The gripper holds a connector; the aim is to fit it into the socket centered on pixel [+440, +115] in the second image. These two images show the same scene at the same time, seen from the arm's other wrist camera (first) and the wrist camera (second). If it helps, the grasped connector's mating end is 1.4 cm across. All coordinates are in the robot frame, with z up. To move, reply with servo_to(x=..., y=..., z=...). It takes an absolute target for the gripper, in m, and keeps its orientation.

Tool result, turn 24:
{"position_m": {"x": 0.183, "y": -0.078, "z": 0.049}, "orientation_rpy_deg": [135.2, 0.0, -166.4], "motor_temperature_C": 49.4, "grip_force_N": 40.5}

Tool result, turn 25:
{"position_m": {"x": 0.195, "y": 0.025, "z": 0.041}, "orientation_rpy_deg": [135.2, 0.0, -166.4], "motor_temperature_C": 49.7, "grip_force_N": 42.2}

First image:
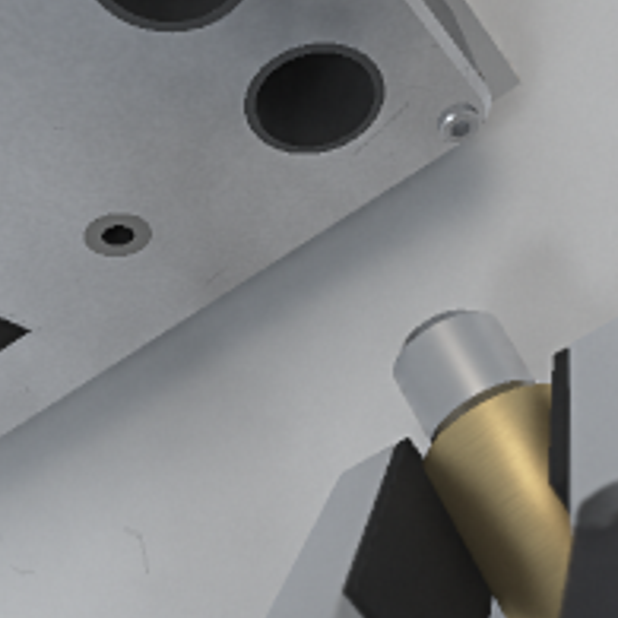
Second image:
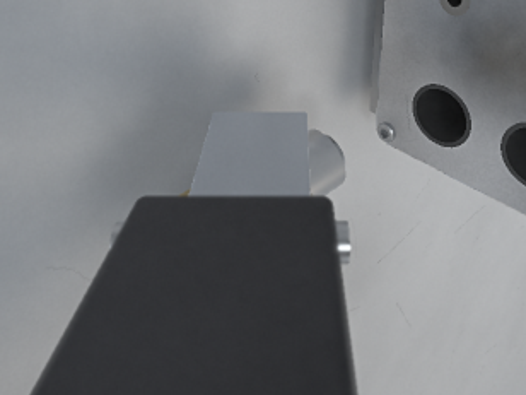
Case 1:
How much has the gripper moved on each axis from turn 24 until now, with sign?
{"x": 0.012, "y": 0.103, "z": -0.008}

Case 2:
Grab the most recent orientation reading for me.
[135.2, 0.0, -166.4]

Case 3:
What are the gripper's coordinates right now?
{"x": 0.195, "y": 0.025, "z": 0.041}
